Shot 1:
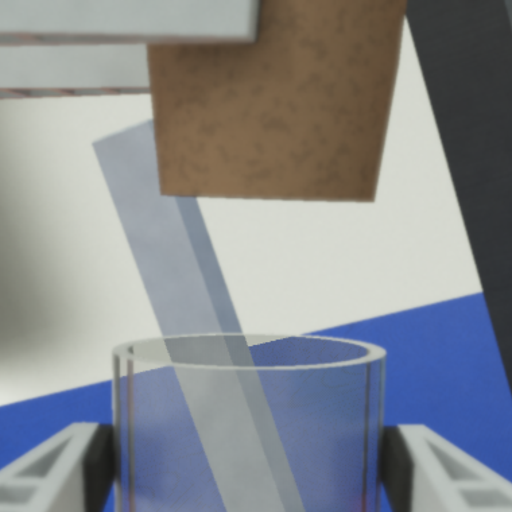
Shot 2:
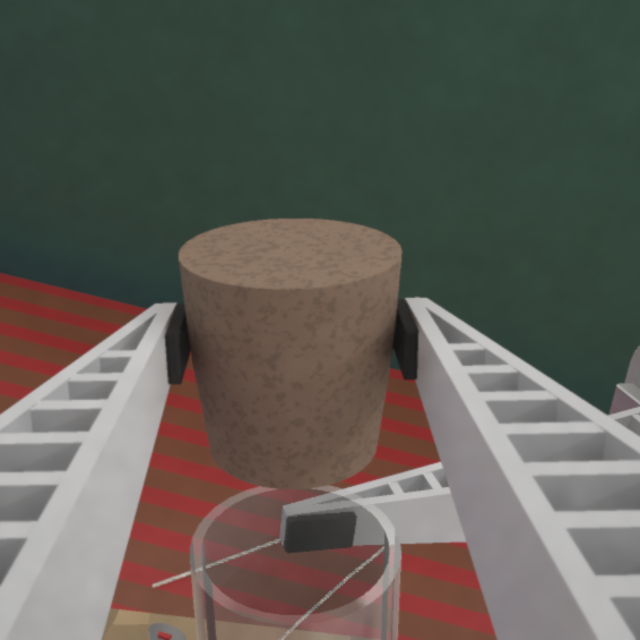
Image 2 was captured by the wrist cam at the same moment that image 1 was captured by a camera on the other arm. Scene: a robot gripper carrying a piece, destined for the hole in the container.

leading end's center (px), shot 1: (267, 198)
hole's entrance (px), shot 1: (248, 348)
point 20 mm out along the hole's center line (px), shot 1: (250, 203)
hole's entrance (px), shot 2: (295, 545)
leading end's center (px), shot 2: (293, 440)
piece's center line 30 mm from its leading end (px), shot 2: (290, 278)
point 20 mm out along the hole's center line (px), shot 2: (293, 451)
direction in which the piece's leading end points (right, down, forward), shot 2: [0.02, 0.93, 0.37]
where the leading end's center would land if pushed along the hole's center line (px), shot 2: (295, 536)
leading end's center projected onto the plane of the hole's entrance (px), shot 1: (265, 349)
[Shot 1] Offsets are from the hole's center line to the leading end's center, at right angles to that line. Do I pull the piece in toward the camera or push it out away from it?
Push it out away from the camera, 0.6 mm.
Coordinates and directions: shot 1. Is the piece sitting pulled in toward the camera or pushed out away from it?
Pulled in toward the camera, 0.6 mm.
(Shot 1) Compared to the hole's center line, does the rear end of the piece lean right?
yes
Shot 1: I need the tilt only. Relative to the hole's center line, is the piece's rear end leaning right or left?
right
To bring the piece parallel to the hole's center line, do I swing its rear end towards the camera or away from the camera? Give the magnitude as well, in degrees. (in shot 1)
away, 1°
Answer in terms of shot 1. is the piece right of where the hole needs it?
yes
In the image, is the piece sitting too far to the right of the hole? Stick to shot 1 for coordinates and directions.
Yes
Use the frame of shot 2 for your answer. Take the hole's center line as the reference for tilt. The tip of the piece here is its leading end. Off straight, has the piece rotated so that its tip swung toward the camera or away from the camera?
Toward the camera
